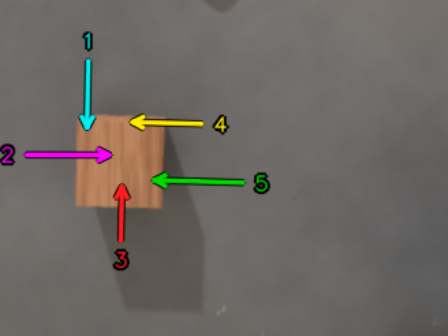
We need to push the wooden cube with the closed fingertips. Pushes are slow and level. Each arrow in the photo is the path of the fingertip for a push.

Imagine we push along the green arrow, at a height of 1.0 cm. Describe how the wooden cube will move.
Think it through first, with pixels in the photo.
The push goes from (242, 182) to (154, 180).
In the photo, it goes mostly left.
The center of mass is at (123, 158).
The push's line passes below the center of mass.
Pushing left, below the center of mass, turns it clockwise.
Answer: It slides, and turns clockwise by about 15° (seen from above).
